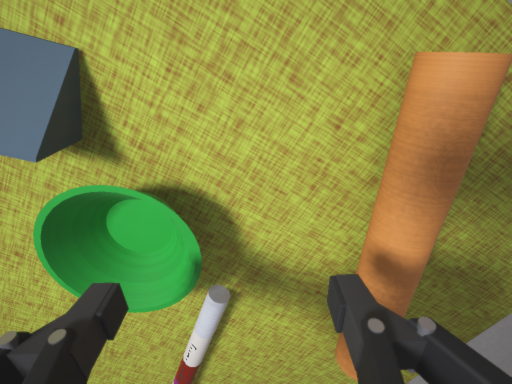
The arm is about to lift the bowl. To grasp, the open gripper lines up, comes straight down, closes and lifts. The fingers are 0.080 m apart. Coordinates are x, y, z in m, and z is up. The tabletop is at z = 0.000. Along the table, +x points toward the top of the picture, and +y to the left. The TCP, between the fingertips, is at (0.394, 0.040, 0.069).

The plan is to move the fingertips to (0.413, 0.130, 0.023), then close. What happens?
A finger hits the bowl on the way in.
